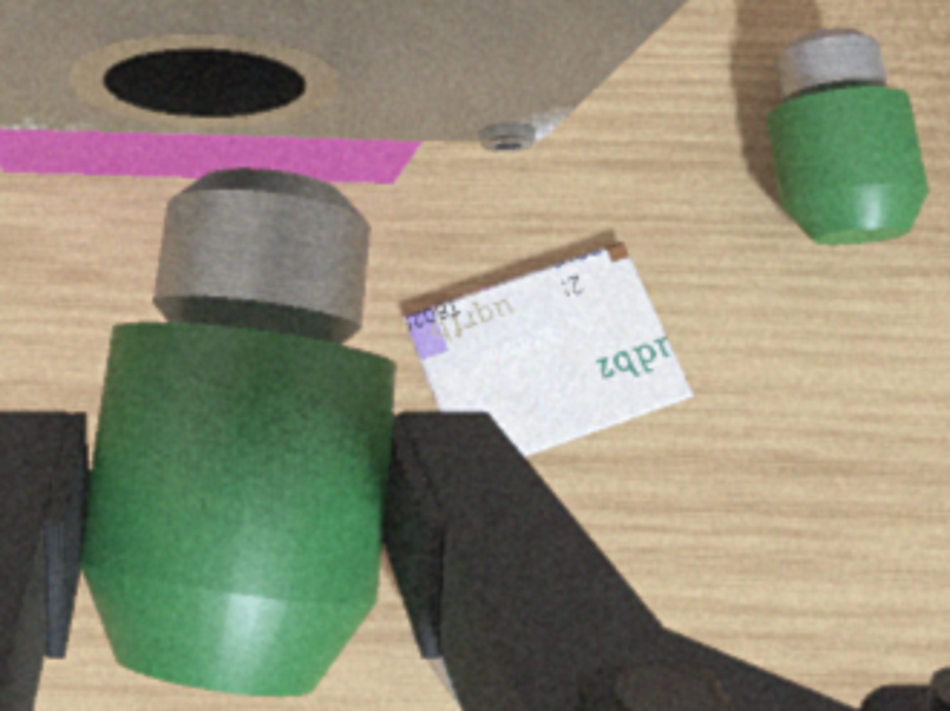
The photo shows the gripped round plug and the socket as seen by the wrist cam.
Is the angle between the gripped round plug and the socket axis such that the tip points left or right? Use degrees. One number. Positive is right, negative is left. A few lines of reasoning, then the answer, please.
Tip at [271, 188]
30 mm back along its center line: [229, 547]
If it were straight, that would be at [267, 551]
The difference has a component of 38.4 px left
At about 12.5 px/mm, that's 38.4 / 12.5 = 3.1 mm
Its rear end leans asin(3.1 / 30) = 6° that way, so its tip points right
Answer: 6

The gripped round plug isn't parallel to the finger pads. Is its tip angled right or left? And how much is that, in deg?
right, 8°
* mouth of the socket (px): [204, 85]
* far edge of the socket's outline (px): [206, 117]
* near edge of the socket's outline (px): [201, 47]
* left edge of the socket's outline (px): [102, 83]
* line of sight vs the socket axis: 70°
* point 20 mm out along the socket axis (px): [197, 309]
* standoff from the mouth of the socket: 9.0 mm
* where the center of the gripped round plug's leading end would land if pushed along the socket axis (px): [272, 92]
